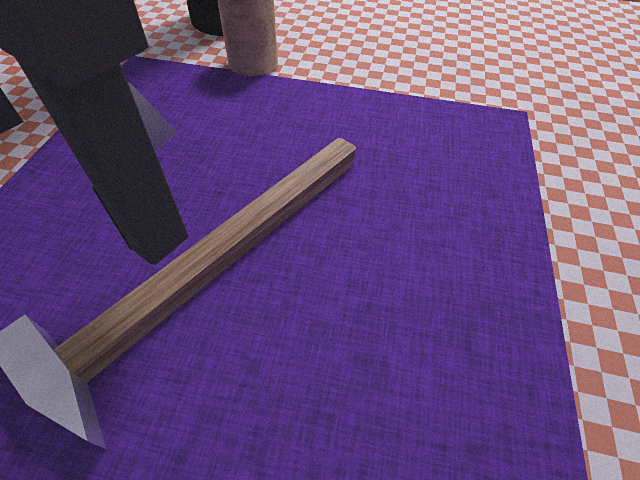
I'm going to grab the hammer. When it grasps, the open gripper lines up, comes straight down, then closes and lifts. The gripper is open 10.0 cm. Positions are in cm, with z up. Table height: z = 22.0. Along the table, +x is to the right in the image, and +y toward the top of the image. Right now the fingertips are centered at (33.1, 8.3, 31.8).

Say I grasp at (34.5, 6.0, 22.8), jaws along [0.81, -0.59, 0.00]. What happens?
It's held firmly, and lifts cleanly.
